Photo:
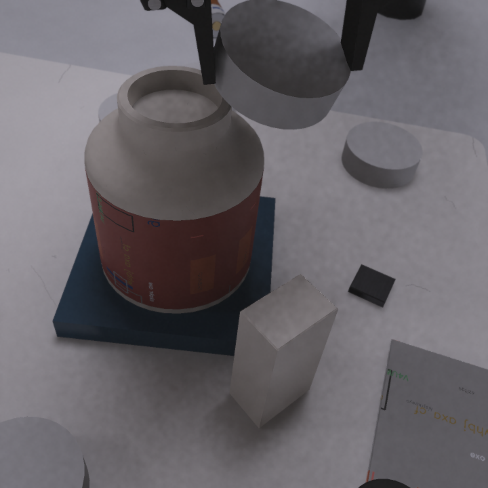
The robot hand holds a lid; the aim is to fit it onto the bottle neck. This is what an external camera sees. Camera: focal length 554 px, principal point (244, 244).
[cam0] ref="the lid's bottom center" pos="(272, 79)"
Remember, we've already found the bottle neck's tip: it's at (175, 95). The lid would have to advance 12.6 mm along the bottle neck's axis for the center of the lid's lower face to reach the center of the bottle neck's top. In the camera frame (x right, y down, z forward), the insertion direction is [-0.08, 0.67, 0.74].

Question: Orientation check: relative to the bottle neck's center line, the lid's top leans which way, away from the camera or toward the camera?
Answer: Toward
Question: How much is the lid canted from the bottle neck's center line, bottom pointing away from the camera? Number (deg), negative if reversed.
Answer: +11
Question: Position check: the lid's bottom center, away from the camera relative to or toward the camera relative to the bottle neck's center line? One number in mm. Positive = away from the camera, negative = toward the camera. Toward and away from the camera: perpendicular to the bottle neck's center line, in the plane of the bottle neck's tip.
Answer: -2
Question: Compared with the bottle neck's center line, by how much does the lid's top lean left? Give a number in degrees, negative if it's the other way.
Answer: -12
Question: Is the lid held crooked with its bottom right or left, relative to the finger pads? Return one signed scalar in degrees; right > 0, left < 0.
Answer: -15
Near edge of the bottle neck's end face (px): (169, 128)
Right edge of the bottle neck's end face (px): (230, 99)
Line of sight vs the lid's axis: 50°
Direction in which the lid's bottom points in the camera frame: [-0.28, 0.49, 0.83]
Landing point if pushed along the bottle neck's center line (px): (269, 104)
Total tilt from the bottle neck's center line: 16°
